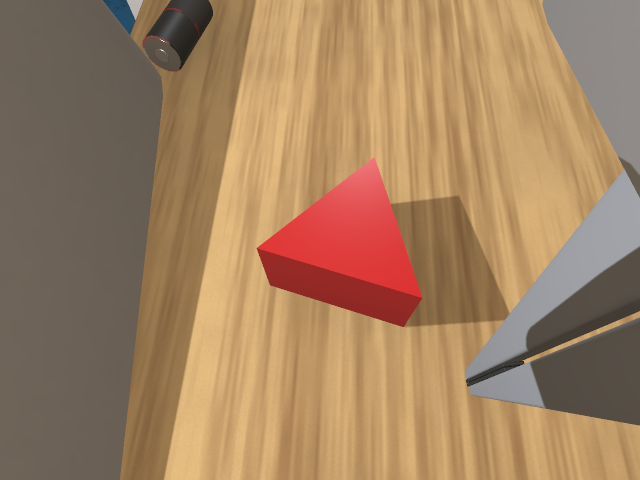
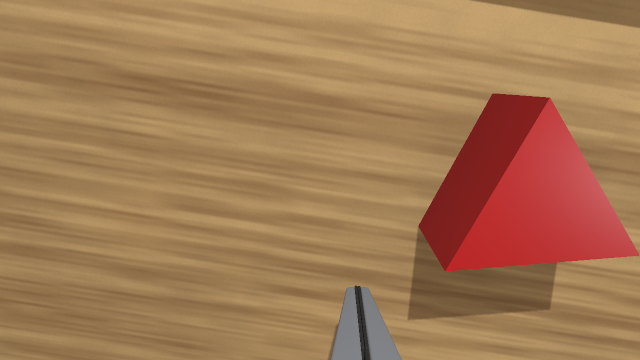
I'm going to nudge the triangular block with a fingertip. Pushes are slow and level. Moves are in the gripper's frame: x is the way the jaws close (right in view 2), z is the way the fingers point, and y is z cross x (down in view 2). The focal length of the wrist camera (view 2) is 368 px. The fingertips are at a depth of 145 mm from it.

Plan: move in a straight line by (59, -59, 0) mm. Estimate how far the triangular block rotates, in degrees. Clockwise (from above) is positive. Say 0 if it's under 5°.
13
